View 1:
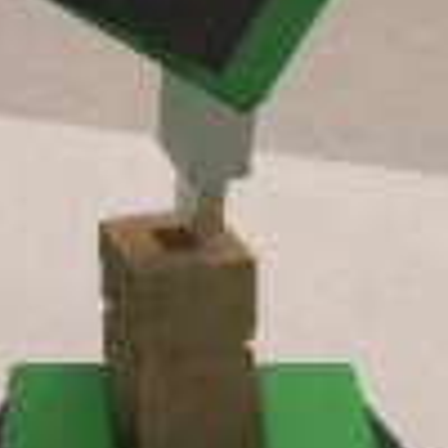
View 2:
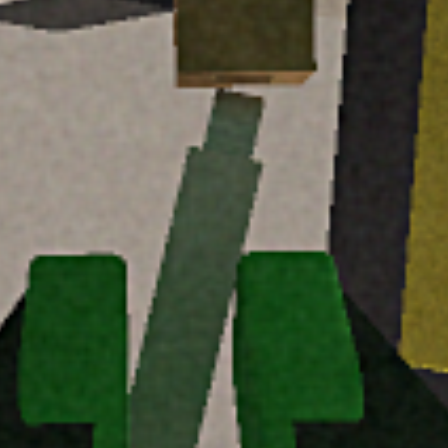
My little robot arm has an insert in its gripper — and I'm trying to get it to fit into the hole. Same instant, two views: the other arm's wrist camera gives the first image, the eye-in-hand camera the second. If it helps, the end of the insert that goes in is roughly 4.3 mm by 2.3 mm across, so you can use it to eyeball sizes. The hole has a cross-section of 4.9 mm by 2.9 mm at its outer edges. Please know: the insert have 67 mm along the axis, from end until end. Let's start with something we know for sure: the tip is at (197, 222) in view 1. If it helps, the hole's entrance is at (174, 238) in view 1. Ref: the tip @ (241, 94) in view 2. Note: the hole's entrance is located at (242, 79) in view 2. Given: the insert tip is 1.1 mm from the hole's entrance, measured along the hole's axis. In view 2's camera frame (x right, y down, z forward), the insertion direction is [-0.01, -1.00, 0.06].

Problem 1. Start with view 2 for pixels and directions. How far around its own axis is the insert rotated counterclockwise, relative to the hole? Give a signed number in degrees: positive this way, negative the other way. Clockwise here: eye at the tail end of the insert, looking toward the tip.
+4
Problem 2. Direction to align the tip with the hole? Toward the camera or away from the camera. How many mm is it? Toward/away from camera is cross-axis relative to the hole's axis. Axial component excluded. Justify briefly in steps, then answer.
View 2: tip at (241, 94), hole at (242, 79)
View 1: tip at (197, 222), hole at (174, 238)
Let g be the gap along the axis, d the offset away from view 2's camera, and s the offset to the right in view 2
s ≈ -0.2 mm
In view 2 it looks 1.3 mm out along the axis: 0.99 g + 0.14 d = 1.3
In view 1 it looks 1.8 mm across the axis (right is positive): 0.94 d - 0.35 s = 1.8
Solving: g = 1.1 mm, d = 1.8 mm
Answer: toward, 1.8 mm
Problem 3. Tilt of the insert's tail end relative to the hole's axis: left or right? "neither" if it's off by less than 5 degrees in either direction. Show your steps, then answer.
Tip at (241, 94)
30 mm back along its center line: (162, 427)
If it were straight, that would be at (248, 437)
The difference has a component of 85.6 px left
At about 11.61 px/mm, that's 85.6 / 11.61 = 7.4 mm
Its tail end leans asin(7.4 / 30) = 14° that way, so its tip points right
Answer: left
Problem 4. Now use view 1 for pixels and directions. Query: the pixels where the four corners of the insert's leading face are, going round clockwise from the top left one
(174, 208), (201, 204), (222, 235), (194, 240)
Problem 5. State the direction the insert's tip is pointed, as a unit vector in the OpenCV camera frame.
[-0.03, 0.80, 0.60]
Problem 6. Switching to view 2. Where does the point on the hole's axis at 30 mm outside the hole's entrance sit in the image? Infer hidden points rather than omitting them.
(249, 427)
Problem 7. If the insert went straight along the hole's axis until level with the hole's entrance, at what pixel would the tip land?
(240, 82)
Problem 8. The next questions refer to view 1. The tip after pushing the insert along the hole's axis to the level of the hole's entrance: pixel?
(198, 235)
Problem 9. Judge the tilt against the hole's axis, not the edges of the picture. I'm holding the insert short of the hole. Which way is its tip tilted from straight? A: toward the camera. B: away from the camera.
B
